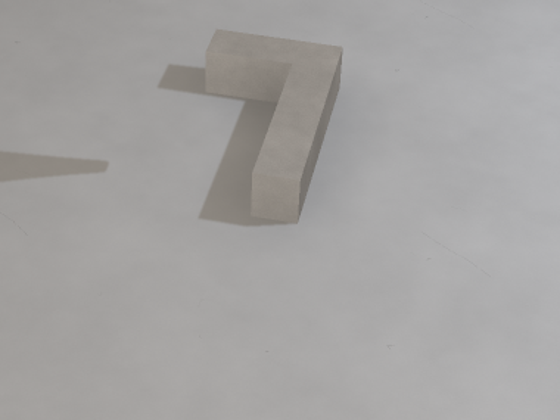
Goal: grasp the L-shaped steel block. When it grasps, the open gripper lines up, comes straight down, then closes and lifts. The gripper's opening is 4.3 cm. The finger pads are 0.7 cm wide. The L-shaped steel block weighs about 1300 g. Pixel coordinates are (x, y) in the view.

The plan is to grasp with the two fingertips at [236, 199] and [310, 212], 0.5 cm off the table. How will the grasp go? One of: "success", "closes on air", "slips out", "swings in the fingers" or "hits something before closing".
swings in the fingers
